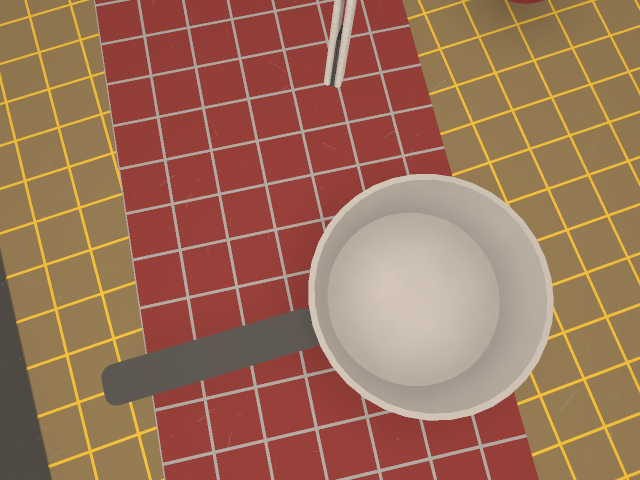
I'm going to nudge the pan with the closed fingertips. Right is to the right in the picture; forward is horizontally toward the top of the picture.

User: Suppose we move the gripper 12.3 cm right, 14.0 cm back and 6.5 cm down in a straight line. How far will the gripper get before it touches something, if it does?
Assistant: About 17.4 cm
